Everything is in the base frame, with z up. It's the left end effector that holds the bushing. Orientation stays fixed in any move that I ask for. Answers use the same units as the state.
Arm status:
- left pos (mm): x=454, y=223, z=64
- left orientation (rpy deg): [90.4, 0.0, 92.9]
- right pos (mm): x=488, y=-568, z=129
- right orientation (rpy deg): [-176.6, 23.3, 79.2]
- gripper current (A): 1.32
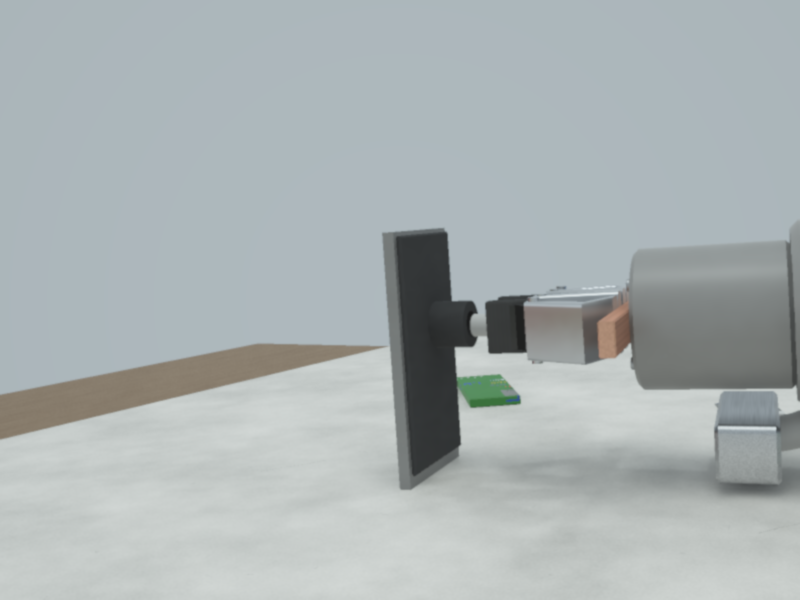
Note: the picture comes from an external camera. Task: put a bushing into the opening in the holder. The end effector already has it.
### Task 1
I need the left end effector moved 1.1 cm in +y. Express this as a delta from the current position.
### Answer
x=0, y=11, z=0
